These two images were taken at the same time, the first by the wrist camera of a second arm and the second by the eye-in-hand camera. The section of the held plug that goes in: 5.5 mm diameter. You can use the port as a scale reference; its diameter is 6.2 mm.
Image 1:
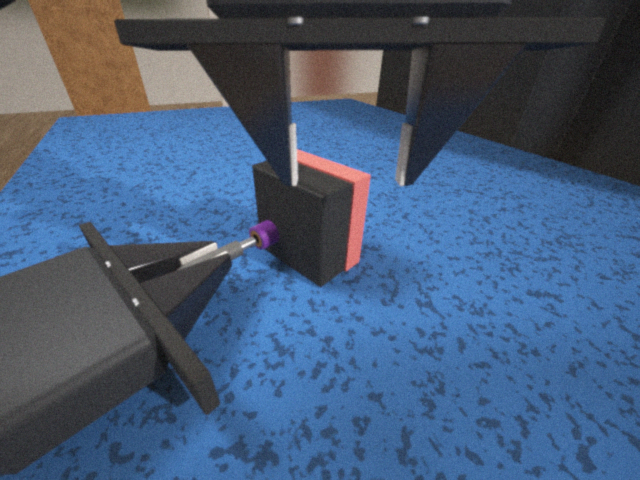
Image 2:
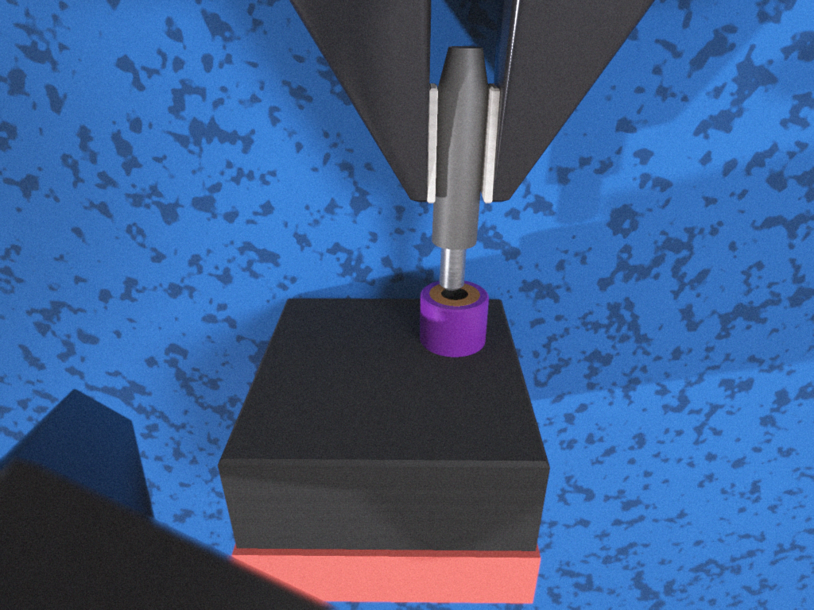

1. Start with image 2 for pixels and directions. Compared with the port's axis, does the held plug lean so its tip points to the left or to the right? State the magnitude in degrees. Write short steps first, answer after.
Tip at [451, 286]
30 mm back along its center line: [459, 151]
If it were straight, that would be at [457, 151]
The difference has a component of 2.0 px to the right
At about 5.07 px/mm, that's 2.0 / 5.07 = 0.4 mm
Its back end leans asin(0.4 / 30) = 1° that way, so its tip points to the left
Answer: 1 degree left
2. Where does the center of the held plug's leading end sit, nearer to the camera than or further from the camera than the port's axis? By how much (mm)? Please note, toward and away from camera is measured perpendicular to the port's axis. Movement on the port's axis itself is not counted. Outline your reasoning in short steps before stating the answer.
Image 2: tip at [451, 286], port at [454, 293]
Image 1: tip at [254, 240], port at [256, 238]
Let g be the gap along the axis, d the offset away from image 2's camera, and s the offset to the right in image 2
s ≈ -0.8 mm
In image 2 it looks 1.6 mm out along the axis: 0.88 g + 0.47 d = 1.6
In image 1 it looks 0.4 mm across the axis (down is positive): 0.72 d - 0.69 s = 0.4
Solving: g = 1.9 mm, d = -0.2 mm
Answer: 0.2 mm nearer
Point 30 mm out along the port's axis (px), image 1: [212, 260]
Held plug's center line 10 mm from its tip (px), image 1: [240, 247]
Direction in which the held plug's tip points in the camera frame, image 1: [0.69, -0.40, 0.60]
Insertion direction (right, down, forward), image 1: [0.68, -0.40, 0.61]
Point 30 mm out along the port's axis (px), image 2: [460, 161]
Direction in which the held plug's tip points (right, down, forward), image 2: [-0.01, 0.87, 0.49]
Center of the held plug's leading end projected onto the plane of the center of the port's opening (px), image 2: [451, 294]
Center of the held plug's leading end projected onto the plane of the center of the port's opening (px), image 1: [256, 239]
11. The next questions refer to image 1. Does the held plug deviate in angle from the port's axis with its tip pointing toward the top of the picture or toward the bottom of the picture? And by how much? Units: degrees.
0 degrees
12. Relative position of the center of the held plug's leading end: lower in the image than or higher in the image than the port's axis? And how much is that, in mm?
0.4 mm lower
